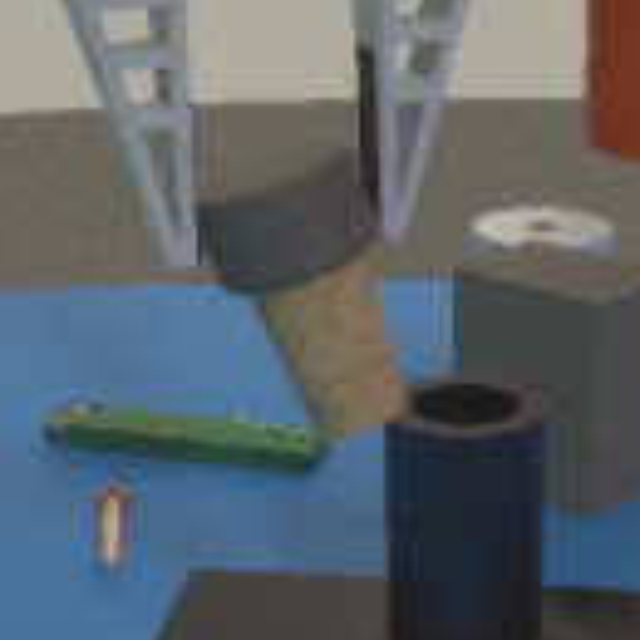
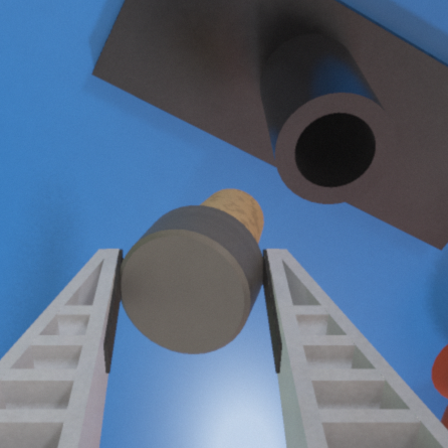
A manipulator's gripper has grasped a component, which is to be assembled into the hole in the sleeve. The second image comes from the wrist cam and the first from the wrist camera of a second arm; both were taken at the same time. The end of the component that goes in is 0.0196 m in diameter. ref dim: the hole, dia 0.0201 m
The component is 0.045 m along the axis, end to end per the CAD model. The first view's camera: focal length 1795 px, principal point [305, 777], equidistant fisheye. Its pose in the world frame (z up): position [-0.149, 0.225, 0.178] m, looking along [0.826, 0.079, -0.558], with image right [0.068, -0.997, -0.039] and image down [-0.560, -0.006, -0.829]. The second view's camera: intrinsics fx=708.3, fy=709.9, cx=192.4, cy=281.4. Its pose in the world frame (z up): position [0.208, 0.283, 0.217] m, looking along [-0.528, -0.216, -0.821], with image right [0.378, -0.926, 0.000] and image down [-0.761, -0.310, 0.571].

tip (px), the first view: [360, 416]
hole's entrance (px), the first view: [465, 404]
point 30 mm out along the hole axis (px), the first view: [464, 246]
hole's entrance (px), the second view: [335, 151]
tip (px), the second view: [232, 219]
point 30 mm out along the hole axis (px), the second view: [358, 210]
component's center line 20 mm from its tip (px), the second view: [212, 249]
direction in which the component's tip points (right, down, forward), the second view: [0.27, -0.42, 0.87]
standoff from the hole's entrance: 7.4 mm
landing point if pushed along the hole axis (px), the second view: [231, 205]
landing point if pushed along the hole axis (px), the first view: [361, 456]

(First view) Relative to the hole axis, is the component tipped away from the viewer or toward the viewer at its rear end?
away

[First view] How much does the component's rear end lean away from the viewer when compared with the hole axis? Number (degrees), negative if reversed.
3

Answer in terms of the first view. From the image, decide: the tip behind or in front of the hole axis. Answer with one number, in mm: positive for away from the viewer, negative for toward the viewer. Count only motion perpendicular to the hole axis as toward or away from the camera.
-23.2

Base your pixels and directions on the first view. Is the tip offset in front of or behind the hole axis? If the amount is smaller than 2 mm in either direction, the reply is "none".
in front

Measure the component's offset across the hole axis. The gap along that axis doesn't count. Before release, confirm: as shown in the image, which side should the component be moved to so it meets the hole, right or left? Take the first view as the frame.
Right

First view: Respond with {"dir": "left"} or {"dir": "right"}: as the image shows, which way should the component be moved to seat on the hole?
{"dir": "right"}

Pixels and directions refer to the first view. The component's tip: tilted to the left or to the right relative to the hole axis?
right

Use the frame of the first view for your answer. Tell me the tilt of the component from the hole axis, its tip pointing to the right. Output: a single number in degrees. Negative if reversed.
18

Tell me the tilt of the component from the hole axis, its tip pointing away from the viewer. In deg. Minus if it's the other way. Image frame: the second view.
13

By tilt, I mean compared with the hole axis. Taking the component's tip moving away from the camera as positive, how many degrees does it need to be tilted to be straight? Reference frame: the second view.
-13°
